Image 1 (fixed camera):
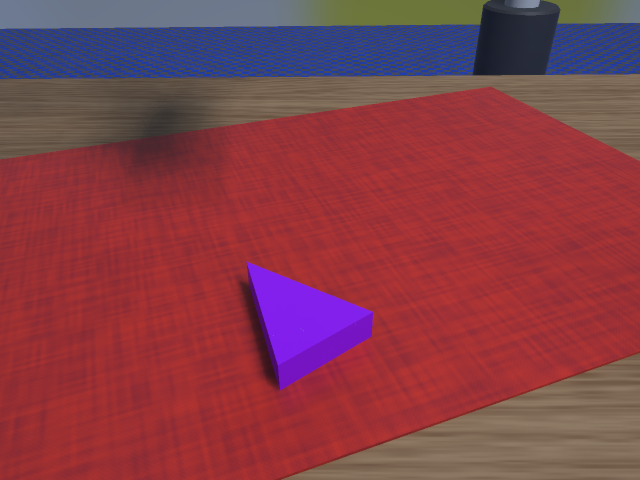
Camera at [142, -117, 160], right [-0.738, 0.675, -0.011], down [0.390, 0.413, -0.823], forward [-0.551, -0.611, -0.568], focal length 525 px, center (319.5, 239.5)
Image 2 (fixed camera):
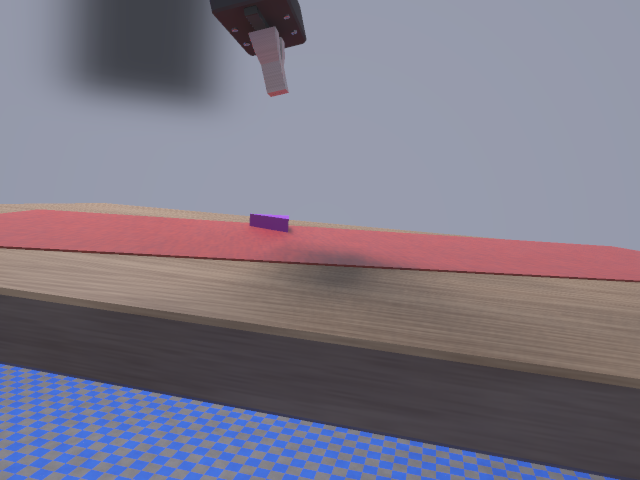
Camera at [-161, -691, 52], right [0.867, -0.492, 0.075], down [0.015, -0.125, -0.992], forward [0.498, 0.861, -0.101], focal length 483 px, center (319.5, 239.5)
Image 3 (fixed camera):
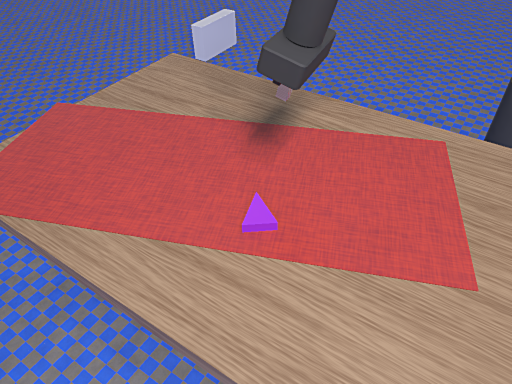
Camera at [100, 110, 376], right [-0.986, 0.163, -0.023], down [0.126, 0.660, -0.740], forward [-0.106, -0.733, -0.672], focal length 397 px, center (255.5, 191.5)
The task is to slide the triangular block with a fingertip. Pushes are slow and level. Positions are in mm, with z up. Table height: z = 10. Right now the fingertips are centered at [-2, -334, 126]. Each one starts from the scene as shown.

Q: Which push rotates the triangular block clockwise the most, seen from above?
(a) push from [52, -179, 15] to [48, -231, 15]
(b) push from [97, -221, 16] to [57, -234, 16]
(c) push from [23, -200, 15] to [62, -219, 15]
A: (c)

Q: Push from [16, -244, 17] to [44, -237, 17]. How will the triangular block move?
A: It slides along with almost no turn.

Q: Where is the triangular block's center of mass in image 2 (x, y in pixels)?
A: [275, 222]
